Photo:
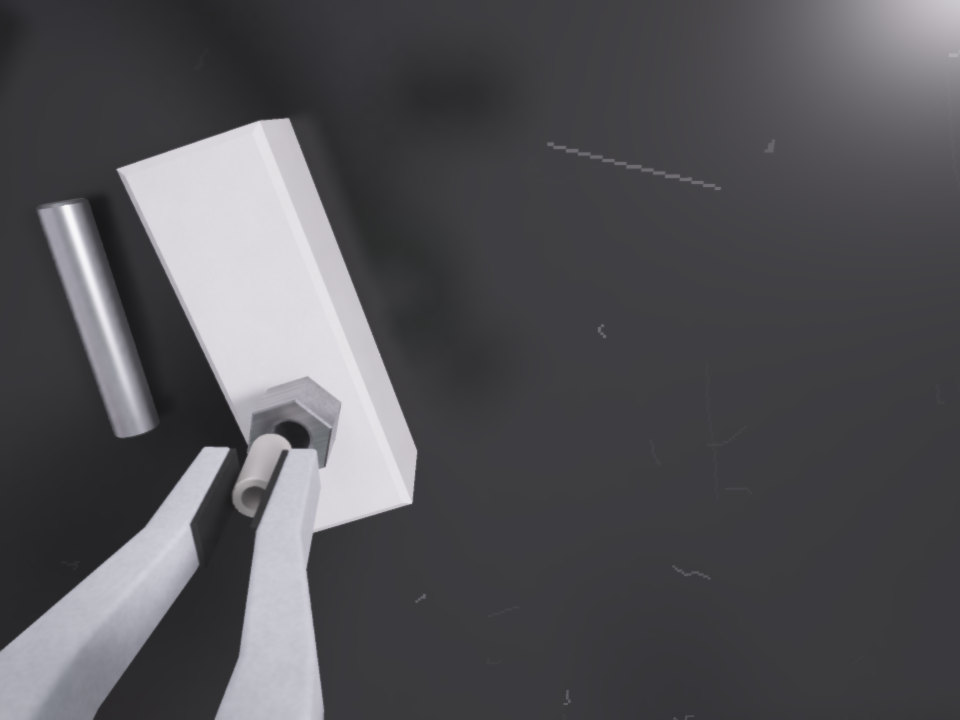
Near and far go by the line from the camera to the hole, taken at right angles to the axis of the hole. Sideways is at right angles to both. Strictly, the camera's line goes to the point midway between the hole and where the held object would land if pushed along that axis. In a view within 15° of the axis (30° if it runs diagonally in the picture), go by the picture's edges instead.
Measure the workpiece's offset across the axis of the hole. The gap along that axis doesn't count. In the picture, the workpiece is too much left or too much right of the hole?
Too much left

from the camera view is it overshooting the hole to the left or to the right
to the left

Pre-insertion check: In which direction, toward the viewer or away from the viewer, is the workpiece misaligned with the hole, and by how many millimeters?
Away from the viewer, 1 mm

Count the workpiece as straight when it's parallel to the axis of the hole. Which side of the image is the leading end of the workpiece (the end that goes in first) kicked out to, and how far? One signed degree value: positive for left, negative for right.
4°

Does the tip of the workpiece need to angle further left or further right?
Further right

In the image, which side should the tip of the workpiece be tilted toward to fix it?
Right

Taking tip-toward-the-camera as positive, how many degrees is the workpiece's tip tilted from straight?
-3 degrees

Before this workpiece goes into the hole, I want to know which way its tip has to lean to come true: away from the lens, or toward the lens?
Toward the lens
